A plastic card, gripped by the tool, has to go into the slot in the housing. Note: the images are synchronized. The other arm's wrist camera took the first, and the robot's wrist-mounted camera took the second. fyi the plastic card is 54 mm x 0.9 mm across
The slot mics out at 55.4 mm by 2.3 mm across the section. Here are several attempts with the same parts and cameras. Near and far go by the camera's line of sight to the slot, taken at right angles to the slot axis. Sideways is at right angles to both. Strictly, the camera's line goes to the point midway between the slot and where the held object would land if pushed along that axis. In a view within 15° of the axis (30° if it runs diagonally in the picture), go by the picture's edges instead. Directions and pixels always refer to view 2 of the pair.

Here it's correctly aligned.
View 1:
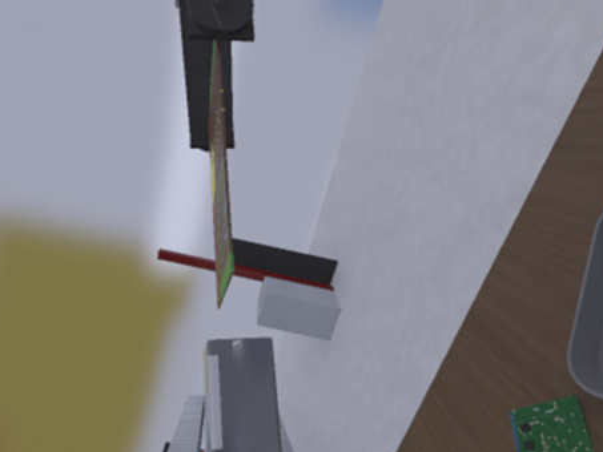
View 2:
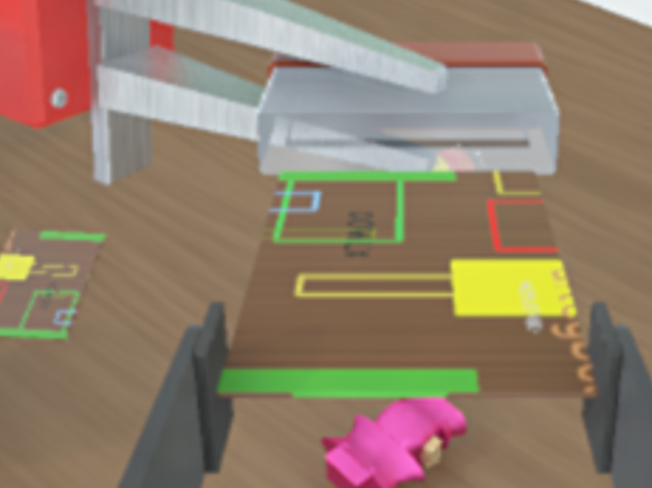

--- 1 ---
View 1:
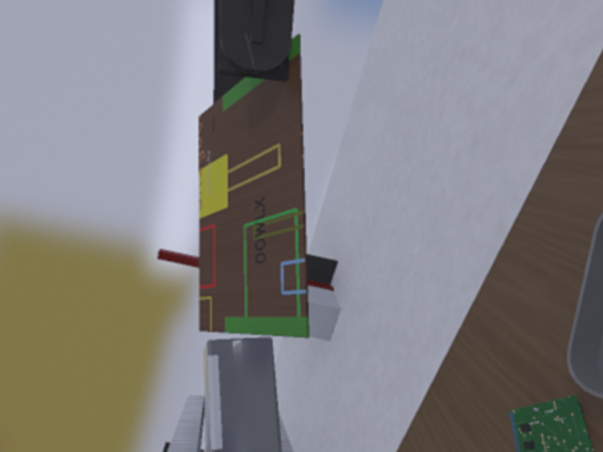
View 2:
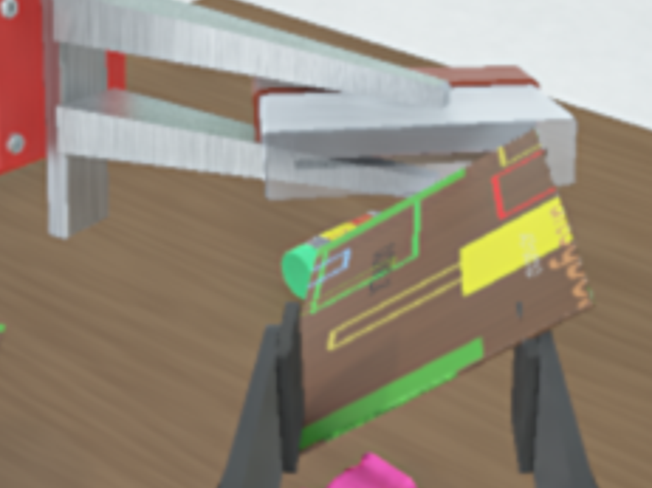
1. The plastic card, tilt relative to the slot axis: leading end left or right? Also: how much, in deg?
right, 9 deg
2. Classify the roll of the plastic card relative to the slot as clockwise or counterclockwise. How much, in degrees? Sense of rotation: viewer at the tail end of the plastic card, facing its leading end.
counterclockwise, 31 deg
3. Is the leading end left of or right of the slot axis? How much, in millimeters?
left, 3 mm
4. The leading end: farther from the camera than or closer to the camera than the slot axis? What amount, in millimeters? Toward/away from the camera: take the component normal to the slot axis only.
farther, 5 mm
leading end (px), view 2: [424, 191]
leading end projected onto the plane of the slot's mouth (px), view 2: [421, 185]
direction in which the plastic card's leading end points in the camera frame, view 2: [0.02, -0.39, 0.92]
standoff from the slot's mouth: 4 mm
